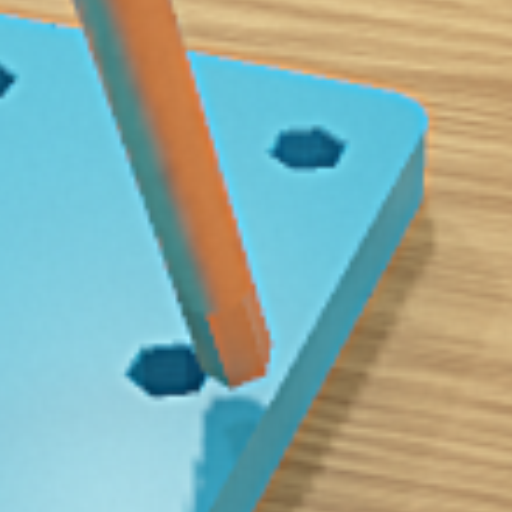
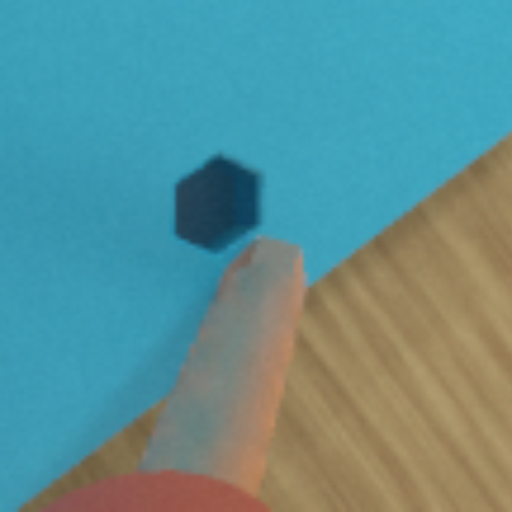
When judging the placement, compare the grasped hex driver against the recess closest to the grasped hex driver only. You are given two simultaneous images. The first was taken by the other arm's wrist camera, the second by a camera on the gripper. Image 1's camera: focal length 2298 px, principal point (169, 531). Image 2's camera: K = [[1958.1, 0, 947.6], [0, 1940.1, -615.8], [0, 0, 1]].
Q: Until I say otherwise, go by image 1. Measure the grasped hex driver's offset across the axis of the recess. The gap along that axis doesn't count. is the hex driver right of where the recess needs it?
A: yes
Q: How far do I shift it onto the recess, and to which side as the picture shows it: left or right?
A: 5 mm to the left
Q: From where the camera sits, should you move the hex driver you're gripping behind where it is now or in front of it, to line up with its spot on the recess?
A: Behind
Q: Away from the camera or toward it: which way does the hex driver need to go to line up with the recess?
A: away
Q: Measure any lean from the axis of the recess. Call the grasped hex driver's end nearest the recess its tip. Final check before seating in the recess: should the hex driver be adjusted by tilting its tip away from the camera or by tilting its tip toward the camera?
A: It should be adjusted by tilting its tip 18° toward the camera.
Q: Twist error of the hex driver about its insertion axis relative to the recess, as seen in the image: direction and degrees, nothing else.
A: counterclockwise 10°
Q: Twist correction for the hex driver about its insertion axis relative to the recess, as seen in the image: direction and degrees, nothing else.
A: clockwise 10°
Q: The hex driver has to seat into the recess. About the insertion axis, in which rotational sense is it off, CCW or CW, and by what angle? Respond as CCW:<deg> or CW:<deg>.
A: CCW:10
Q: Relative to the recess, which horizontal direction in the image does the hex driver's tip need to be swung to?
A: Left
